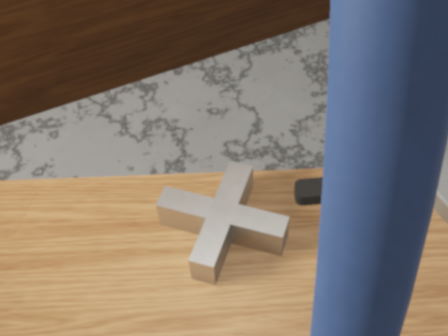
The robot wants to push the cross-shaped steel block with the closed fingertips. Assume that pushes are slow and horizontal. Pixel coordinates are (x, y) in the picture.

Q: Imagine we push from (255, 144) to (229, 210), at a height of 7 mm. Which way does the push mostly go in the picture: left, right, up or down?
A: down

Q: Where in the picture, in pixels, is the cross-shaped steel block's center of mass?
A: (222, 221)

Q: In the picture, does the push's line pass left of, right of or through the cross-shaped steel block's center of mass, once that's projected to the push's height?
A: Through it

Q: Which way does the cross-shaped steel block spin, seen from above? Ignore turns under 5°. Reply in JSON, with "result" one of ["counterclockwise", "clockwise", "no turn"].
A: {"result": "no turn"}
